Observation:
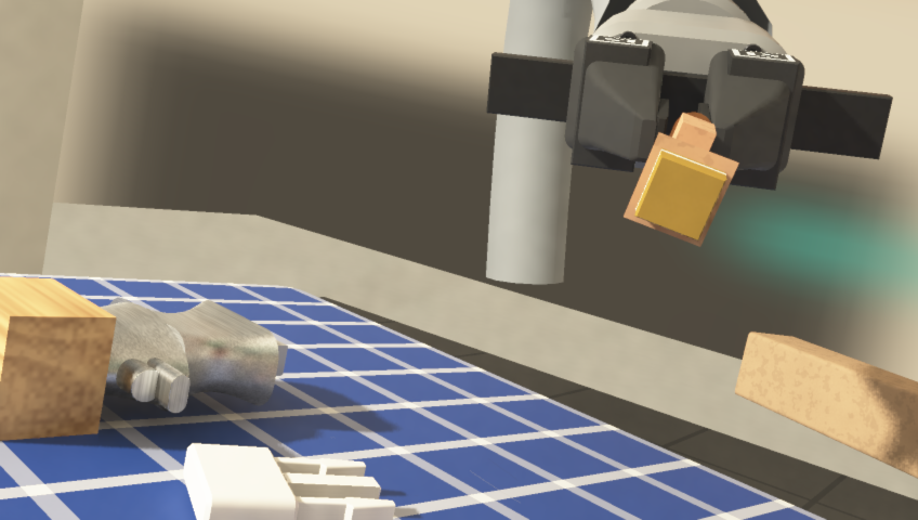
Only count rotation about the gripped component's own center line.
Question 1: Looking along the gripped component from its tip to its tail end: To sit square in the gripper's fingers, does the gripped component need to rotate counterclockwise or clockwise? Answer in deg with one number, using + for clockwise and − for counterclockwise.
-14
